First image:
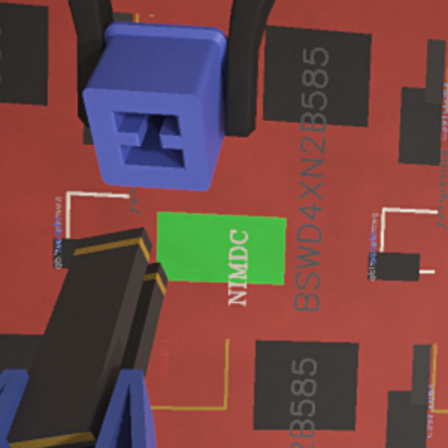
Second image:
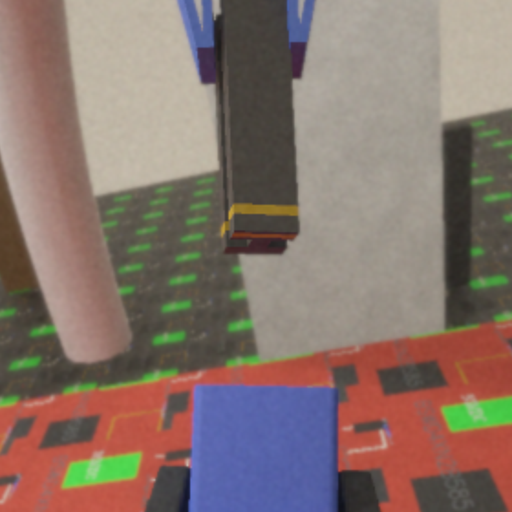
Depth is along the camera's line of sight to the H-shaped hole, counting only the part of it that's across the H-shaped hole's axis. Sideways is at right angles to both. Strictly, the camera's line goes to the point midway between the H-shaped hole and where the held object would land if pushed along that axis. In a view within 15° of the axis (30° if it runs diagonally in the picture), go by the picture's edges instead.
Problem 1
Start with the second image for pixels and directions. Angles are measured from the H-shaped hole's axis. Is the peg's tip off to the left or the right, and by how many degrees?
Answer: The right, 4°
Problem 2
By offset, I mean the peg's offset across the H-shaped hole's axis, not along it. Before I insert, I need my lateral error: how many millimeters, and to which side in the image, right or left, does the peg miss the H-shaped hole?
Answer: 2 mm, left
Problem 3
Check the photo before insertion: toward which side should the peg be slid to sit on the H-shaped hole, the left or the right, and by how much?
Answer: The right, 2 mm
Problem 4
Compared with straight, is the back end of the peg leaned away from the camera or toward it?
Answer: Toward the camera
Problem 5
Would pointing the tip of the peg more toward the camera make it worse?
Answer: No
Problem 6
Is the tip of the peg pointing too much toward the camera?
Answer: No
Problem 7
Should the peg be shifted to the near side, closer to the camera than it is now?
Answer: Yes
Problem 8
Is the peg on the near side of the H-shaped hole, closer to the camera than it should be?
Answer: No
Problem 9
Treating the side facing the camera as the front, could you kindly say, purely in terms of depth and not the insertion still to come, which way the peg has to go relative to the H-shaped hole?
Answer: Toward the front
